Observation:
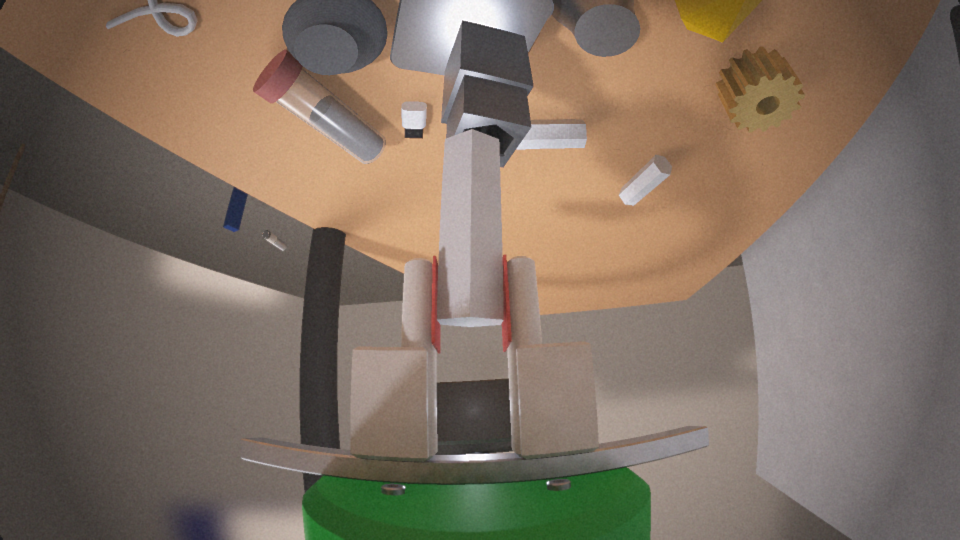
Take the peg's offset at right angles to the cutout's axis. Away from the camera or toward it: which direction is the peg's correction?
Away from the camera.
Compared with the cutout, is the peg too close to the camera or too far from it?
Too close
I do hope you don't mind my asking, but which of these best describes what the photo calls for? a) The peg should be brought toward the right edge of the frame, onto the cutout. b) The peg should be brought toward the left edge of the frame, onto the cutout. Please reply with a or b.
a
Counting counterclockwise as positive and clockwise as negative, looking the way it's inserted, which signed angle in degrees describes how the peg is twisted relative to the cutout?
16°
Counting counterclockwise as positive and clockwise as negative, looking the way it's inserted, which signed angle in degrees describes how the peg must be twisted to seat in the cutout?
-16°
